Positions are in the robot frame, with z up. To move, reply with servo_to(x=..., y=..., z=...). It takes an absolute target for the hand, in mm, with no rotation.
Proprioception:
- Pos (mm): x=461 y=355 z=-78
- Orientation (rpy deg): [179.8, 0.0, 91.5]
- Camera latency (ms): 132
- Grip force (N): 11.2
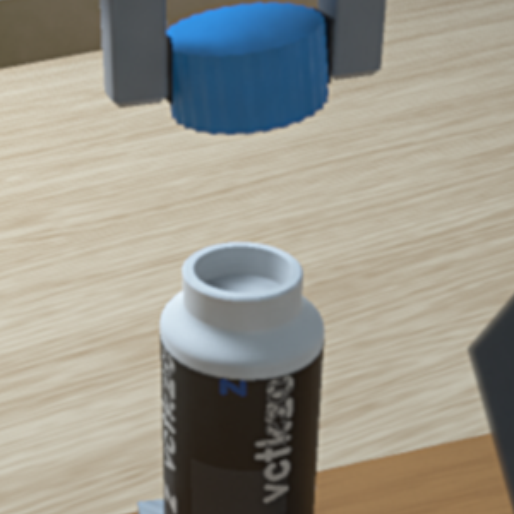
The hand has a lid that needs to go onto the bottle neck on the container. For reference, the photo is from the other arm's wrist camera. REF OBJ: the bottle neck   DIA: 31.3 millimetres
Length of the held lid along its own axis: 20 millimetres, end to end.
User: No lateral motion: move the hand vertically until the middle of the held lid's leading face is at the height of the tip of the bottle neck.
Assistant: servo_to(x=461, y=355, z=-122)
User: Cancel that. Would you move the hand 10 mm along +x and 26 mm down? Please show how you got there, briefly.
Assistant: Now at x=461 y=355 z=-78
Move by x=10 y=0 z=-26
x: 461 + 10 = 471
y: 355 + 0 = 355
z: -78 - 26 = -104
Final answer: servo_to(x=471, y=355, z=-104)
